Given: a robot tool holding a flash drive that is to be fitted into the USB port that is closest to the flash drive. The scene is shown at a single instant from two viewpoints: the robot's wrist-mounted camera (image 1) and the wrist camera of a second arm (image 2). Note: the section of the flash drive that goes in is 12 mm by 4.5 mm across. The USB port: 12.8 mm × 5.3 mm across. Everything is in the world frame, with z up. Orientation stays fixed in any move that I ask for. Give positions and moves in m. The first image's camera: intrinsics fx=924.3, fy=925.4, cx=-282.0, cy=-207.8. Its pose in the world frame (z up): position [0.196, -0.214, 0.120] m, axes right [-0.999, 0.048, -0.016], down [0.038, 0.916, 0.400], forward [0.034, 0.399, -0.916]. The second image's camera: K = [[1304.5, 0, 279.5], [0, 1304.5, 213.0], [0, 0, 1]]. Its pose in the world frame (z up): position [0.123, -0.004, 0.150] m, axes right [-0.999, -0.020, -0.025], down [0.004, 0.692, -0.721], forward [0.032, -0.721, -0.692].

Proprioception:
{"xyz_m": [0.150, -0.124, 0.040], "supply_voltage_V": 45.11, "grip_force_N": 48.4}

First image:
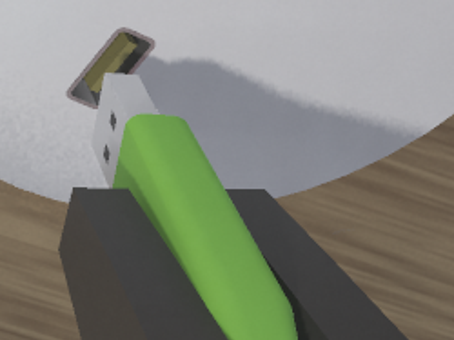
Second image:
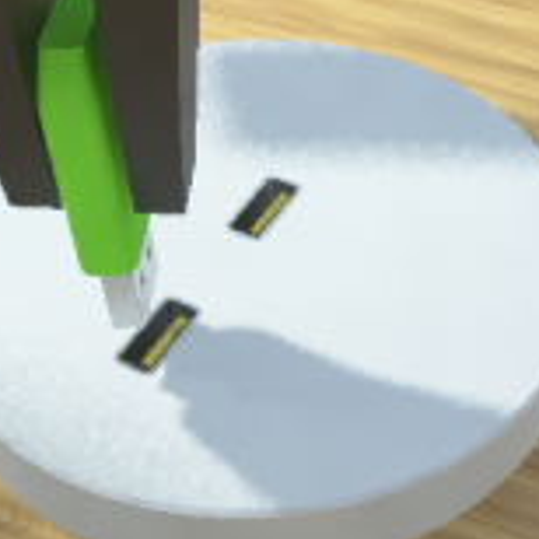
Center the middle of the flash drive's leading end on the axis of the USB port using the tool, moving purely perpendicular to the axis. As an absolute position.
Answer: [0.148, -0.124, 0.040]
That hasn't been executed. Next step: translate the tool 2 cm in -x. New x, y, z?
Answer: [0.130, -0.124, 0.040]
